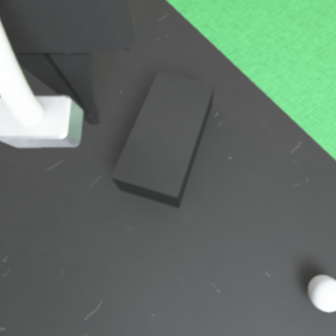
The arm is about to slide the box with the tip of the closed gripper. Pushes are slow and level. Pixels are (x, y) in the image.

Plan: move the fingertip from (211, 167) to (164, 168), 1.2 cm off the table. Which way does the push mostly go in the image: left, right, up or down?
left

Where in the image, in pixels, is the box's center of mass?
(168, 136)

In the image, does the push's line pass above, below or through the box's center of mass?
Below it

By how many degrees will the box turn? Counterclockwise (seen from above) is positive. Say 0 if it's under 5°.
-27
